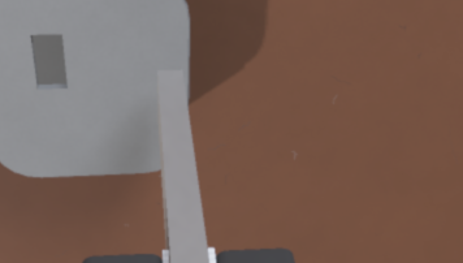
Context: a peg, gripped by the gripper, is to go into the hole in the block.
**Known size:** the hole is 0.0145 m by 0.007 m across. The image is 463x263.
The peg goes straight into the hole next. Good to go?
No. Tilt the peg's rear end 3° away from the camera, pivoting on its tip. Move the peg 0.028 m left and 0.001 m toward the camera. Then guide it straight in.
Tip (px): (170, 95)
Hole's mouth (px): (49, 62)
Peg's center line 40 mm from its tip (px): (181, 217)
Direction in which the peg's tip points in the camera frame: [-0.09, -0.46, 0.88]
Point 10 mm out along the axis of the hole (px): (44, 86)
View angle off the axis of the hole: 32°
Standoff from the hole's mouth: 0.009 m
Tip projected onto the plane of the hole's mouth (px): (168, 74)
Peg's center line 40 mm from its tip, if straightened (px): (181, 226)
